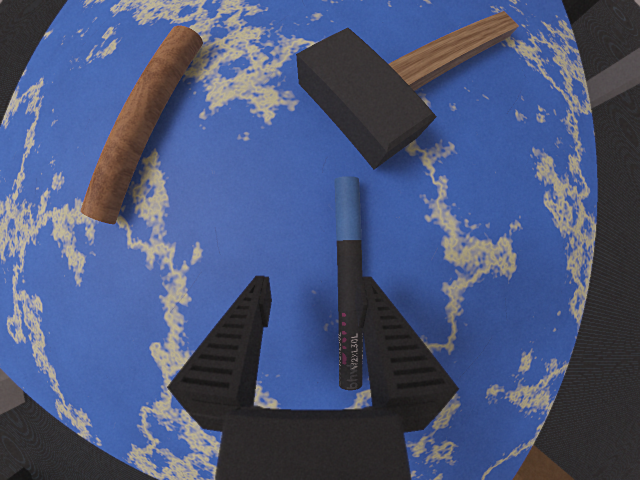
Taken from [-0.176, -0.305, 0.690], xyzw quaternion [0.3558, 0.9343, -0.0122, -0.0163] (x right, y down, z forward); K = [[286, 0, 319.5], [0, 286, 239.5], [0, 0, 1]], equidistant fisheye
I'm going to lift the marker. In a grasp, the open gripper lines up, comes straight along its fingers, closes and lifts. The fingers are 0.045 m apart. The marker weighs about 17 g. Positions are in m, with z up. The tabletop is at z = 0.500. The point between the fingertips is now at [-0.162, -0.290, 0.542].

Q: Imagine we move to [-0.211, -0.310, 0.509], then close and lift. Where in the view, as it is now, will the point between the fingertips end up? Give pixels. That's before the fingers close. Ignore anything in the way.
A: [348, 207]

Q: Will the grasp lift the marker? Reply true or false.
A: true

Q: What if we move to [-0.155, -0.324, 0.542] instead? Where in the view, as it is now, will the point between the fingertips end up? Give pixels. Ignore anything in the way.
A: [259, 249]

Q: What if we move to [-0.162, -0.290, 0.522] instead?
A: [313, 284]

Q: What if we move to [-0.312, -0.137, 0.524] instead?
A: [572, 289]
